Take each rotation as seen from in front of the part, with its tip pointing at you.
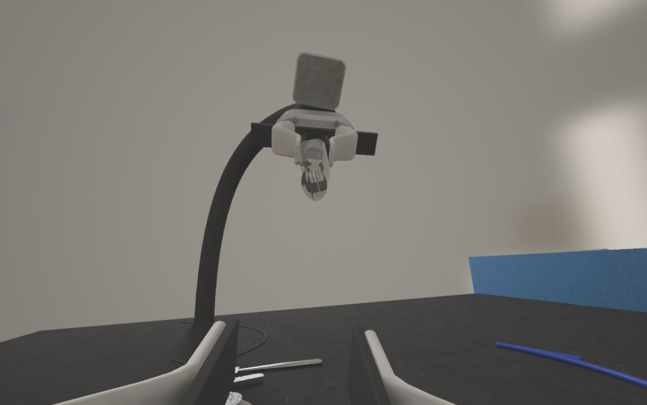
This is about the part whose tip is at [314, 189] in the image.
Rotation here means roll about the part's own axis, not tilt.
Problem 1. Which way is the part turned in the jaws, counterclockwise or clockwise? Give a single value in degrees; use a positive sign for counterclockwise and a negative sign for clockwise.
16
